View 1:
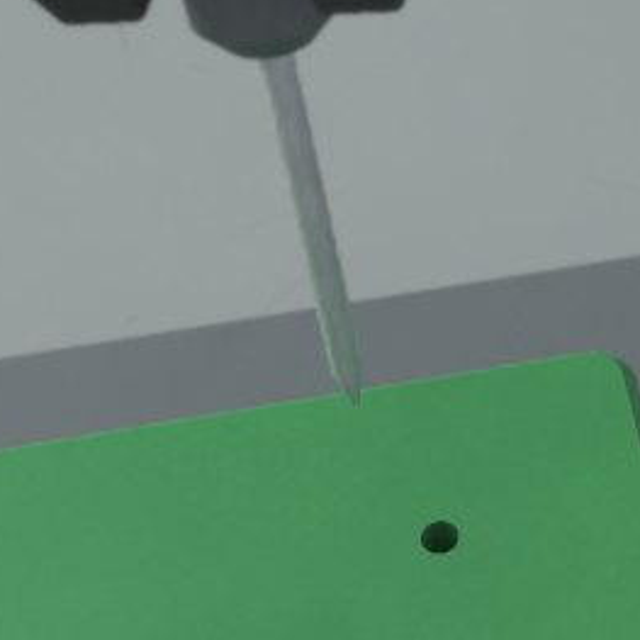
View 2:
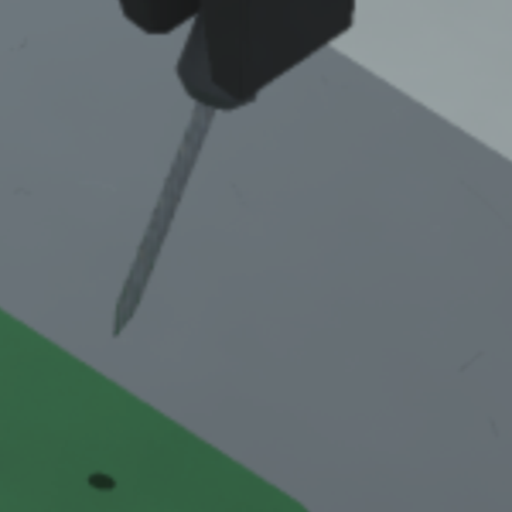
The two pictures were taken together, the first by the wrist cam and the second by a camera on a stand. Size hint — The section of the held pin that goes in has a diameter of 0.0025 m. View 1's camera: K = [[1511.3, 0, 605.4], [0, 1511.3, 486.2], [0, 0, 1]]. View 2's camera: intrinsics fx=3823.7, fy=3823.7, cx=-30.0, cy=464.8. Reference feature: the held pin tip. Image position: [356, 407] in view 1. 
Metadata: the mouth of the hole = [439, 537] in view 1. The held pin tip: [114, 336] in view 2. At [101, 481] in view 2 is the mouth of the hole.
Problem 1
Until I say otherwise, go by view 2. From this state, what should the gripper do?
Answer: Swing the held pin's back end 8.4° to the left and 12.8° toward the viewer, pivoting on its tip. Move the held pin 2.4 mm to the right and 4.4 mm toward the viewer. Then push it straight in.
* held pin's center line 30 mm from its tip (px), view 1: [276, 59]
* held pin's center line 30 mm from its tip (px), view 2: [204, 110]
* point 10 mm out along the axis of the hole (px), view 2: [117, 414]
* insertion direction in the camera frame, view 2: [-0.17, 0.81, 0.57]
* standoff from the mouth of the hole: 17.8 mm
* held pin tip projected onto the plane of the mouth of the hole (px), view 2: [86, 457]
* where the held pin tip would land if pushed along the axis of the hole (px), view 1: [387, 524]
